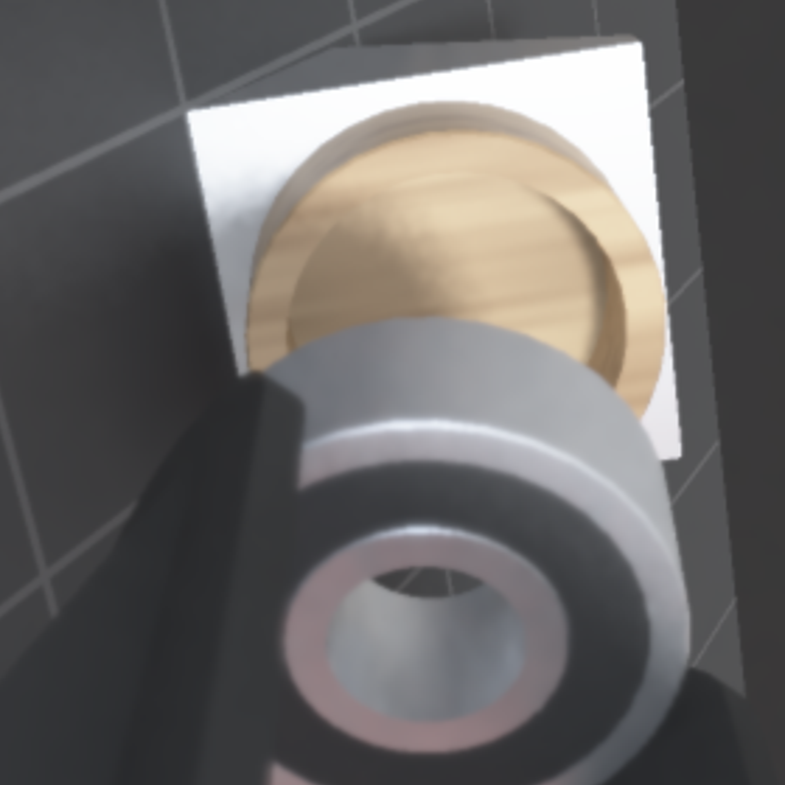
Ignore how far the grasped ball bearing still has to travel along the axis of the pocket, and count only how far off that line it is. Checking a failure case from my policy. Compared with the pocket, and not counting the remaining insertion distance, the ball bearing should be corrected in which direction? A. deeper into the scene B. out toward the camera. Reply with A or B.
A
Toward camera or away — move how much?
6.7 mm away from the camera.
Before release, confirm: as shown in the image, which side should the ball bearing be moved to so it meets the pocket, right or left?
Right
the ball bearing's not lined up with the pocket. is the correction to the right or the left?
to the right
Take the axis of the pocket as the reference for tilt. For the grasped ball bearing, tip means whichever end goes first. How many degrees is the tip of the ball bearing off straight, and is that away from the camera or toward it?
9°, toward the camera
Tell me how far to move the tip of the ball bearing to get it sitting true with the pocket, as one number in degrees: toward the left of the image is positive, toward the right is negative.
6°
